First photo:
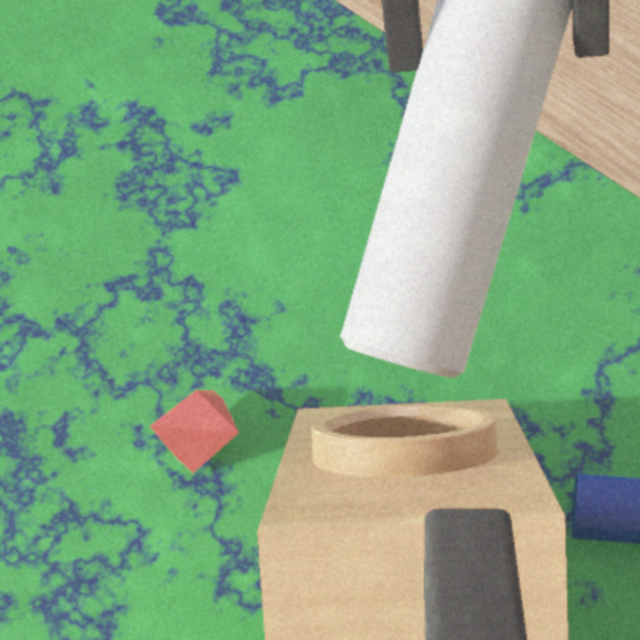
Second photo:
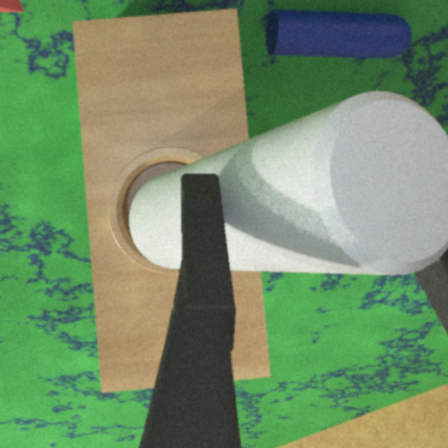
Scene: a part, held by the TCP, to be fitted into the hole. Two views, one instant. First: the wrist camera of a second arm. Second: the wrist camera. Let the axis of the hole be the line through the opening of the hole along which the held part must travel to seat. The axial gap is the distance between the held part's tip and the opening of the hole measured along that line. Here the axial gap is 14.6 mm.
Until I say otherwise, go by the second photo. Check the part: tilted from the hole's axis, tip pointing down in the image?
yes
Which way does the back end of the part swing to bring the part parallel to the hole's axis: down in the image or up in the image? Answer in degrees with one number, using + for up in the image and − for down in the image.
-8
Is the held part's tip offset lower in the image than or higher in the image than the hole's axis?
lower
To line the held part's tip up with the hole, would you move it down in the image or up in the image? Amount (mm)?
up, 2.6 mm
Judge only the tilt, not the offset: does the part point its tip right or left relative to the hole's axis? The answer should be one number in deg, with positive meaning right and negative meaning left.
-18
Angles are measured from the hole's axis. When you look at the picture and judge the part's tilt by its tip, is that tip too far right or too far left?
The tip is too far left.
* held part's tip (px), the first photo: (400, 362)
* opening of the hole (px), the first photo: (403, 421)
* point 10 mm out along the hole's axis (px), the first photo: (401, 380)
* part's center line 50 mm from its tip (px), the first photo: (460, 156)
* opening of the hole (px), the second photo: (171, 209)
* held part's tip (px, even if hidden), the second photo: (172, 220)
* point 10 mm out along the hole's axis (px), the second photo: (172, 211)
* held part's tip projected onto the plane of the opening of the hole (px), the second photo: (171, 217)
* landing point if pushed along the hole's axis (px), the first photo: (403, 423)
